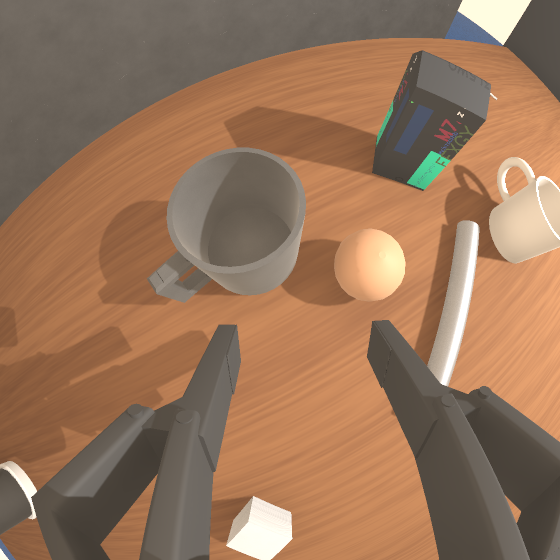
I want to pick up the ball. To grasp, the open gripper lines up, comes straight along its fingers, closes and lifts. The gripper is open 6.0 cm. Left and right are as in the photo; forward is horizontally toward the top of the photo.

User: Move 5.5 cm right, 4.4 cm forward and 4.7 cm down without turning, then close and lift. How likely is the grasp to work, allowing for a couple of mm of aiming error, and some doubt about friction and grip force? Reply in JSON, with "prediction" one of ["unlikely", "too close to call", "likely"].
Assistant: {"prediction": "too close to call"}

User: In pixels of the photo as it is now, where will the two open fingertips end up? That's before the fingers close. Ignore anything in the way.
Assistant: (336, 272) and (417, 270)
